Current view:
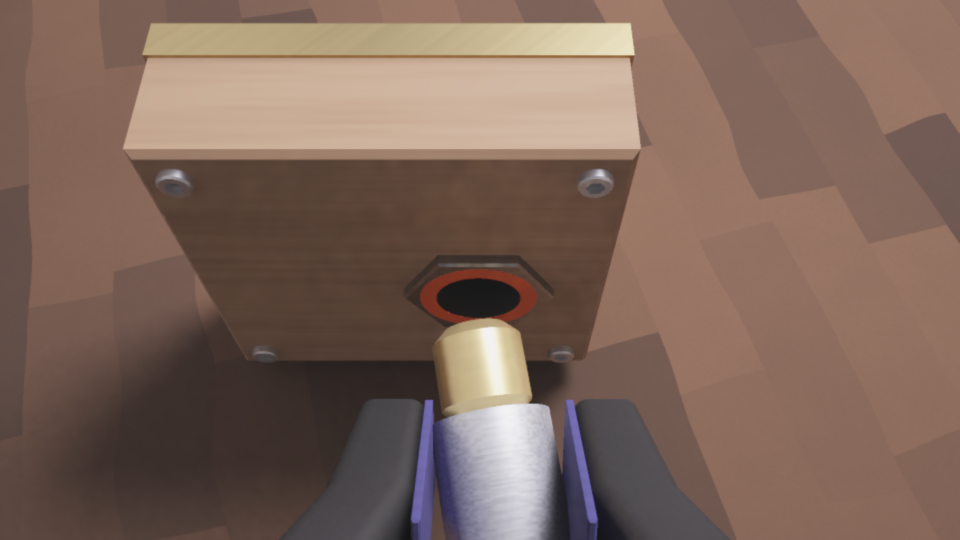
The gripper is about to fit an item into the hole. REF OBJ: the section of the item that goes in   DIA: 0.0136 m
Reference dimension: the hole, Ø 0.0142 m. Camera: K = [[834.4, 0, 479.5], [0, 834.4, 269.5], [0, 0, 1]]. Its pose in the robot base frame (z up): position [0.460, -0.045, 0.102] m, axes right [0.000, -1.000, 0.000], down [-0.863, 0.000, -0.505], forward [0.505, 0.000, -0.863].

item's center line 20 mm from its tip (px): (496, 459)
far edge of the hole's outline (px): (478, 317)
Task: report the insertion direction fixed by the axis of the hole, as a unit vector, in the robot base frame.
[1.00, 0.00, 0.00]
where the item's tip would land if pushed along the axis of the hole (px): (474, 272)
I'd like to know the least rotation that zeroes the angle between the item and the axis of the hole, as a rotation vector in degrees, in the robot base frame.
[0, 10, -9]
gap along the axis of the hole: 10.0 mm
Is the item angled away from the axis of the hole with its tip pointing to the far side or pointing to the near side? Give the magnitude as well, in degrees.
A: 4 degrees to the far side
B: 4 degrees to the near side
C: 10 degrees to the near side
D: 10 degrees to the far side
C
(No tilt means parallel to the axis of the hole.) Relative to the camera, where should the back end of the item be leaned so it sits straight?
Toward the camera
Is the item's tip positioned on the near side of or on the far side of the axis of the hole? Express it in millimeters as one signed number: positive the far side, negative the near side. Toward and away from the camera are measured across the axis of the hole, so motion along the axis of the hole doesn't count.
-8.9
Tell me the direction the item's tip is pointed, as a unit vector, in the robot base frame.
[0.97, 0.16, 0.17]
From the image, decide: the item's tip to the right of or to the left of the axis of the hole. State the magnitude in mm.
0.7 mm left
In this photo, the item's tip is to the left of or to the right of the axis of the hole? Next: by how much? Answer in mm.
0.7 mm left
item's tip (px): (474, 328)
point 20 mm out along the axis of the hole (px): (478, 411)
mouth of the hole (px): (478, 298)
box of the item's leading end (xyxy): [443, 318, 504, 338]
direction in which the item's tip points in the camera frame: [-0.16, -0.93, 0.34]
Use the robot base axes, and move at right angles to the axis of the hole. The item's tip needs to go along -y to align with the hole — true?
yes
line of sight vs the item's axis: 74 degrees
